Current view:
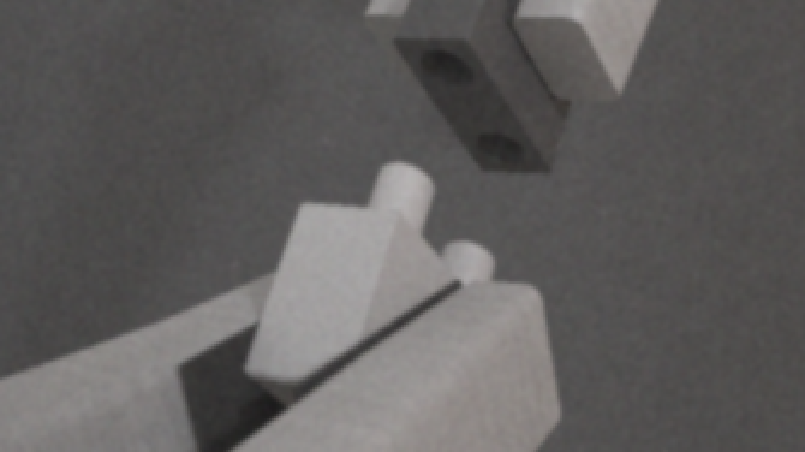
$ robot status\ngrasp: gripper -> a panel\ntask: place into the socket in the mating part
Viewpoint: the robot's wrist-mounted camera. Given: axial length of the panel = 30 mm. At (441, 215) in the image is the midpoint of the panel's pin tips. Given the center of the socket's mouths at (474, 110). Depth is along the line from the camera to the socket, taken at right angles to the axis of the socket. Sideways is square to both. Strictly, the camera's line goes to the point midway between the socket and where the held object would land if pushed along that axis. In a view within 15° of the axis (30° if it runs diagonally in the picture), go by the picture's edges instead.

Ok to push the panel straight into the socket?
Yes. It's lined up and straight, so slide it straight in.

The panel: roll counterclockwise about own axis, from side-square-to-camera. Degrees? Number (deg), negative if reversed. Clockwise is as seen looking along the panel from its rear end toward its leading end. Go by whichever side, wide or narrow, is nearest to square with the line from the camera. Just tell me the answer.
35

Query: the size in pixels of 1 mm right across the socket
7.8

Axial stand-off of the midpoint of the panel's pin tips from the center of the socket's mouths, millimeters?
16 mm

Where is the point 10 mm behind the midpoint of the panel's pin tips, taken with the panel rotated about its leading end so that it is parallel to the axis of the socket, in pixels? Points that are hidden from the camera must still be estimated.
(418, 289)

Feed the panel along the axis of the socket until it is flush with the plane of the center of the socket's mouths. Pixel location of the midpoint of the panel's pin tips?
(475, 110)
